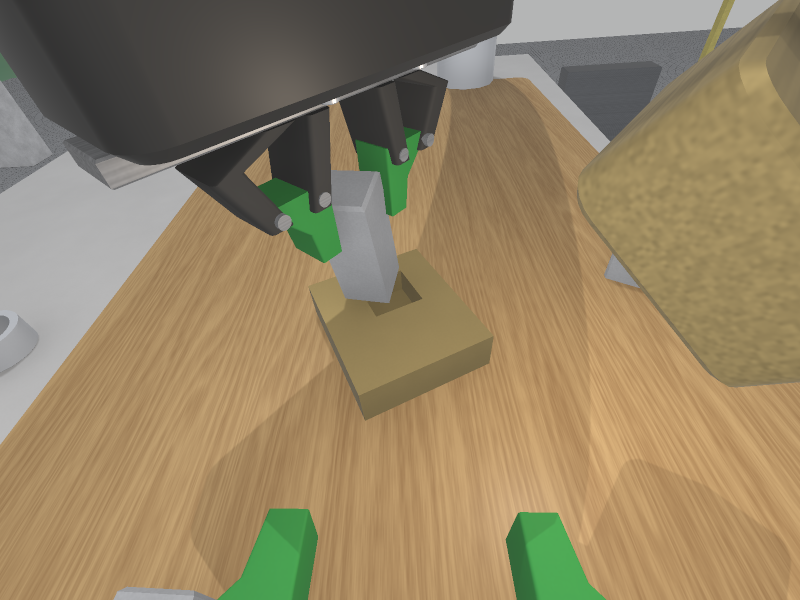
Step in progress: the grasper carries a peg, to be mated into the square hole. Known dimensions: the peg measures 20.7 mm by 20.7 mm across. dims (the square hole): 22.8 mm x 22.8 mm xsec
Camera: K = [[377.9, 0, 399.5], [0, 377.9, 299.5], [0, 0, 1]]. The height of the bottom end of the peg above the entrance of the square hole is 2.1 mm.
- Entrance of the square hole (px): (389, 292)
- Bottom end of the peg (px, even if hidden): (373, 284)
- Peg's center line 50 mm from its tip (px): (347, 200)
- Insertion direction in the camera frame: [0.06, 0.72, 0.70]
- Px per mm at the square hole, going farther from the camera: 1.5
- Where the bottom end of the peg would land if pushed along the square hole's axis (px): (373, 287)

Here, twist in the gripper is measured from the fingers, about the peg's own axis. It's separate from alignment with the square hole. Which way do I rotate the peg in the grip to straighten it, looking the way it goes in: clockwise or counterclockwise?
clockwise

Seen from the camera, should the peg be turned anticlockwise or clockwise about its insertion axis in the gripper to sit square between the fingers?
Clockwise

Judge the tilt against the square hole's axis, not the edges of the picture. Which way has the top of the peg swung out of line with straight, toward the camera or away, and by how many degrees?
Toward the camera, 10.4°

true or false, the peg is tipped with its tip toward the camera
false

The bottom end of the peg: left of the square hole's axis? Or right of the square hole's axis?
Left

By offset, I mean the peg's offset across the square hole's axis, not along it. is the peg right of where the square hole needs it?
no

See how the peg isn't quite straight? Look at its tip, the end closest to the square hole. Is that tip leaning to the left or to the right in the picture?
Right

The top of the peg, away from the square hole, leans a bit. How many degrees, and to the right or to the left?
5.0° to the left

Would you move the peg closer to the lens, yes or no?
Yes

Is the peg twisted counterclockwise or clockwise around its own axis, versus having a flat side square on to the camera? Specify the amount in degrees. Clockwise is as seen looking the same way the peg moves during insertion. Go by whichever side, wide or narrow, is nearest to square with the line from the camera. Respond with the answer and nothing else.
Clockwise, 28.2 degrees
